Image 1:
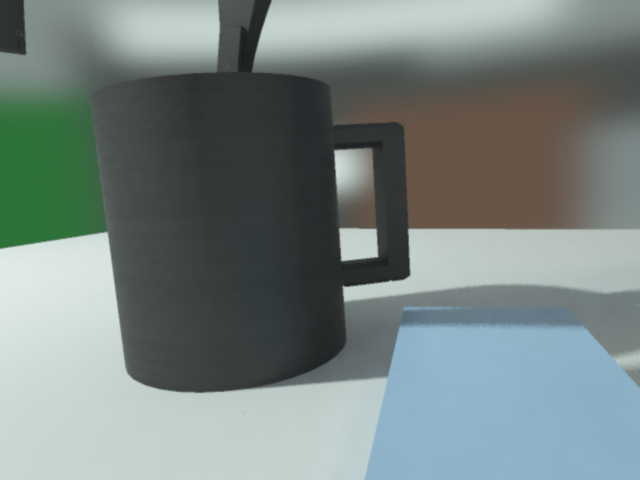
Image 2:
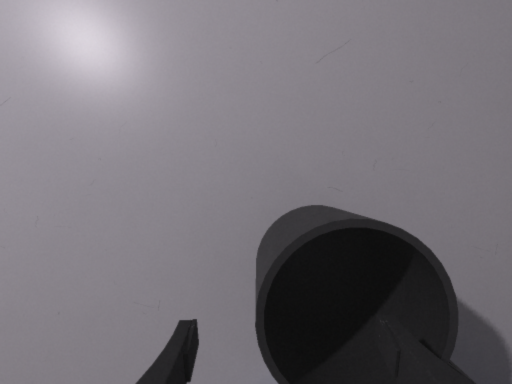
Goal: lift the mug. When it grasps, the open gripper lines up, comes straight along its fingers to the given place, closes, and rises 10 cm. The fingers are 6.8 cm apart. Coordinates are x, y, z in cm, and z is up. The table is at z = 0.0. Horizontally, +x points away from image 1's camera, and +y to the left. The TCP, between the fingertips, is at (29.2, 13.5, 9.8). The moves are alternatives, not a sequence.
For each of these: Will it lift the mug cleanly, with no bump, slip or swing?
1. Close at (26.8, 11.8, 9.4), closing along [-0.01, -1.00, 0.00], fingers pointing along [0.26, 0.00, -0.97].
No
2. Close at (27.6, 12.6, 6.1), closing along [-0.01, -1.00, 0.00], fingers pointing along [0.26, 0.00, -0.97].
No
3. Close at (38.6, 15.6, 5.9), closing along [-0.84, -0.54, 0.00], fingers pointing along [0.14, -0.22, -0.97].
No
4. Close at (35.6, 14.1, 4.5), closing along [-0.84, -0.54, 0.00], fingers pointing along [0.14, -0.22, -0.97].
Yes
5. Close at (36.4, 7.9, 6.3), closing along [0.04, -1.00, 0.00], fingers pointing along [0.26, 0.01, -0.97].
No
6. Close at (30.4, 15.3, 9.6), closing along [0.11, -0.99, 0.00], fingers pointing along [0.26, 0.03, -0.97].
No
